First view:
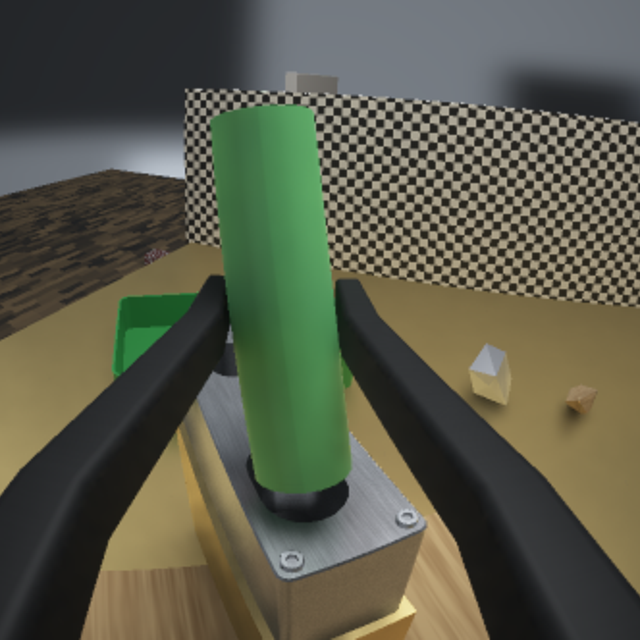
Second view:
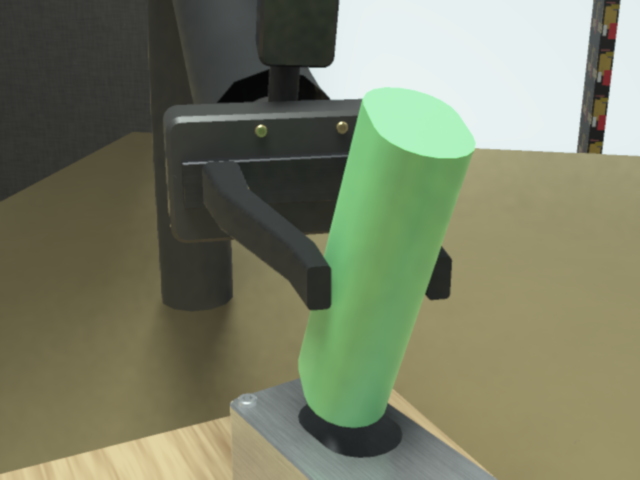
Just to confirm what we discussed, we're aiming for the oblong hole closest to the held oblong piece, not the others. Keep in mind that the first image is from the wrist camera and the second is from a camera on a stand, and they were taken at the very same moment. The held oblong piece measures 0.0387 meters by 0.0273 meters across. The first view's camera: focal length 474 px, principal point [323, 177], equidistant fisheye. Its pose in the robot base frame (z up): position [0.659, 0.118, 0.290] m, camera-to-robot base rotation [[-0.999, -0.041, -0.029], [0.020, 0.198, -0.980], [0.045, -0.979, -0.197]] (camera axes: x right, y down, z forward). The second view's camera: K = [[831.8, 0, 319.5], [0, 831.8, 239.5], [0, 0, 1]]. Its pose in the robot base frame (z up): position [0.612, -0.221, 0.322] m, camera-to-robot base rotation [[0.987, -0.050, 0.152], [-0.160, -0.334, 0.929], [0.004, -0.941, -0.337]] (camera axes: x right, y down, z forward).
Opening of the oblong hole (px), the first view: [296, 476]
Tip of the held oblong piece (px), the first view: [302, 458]
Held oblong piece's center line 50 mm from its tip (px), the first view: [281, 295]
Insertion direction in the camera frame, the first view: [-0.05, 0.98, 0.20]
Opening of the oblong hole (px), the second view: [349, 424]
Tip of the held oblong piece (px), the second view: [341, 382]
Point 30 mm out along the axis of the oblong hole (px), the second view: [350, 342]
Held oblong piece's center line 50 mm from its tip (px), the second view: [376, 261]
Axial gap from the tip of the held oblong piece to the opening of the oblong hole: 13.4 mm
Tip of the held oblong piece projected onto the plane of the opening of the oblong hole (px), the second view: [341, 417]
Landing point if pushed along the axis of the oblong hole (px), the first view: [301, 487]

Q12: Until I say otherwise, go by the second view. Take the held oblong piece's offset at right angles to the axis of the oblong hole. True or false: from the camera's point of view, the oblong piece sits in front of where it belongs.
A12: False

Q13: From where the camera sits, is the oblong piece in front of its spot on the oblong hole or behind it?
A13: behind

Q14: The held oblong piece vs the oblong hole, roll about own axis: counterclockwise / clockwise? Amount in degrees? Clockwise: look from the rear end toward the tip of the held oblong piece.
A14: Clockwise, 22°

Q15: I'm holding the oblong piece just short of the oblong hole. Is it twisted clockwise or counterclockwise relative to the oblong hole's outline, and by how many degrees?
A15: Clockwise, 22 degrees.

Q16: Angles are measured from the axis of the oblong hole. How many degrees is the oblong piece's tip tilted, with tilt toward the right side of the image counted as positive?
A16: -11°

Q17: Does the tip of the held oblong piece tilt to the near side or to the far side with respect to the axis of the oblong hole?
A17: Far side

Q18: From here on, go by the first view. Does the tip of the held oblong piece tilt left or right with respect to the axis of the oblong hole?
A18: Right
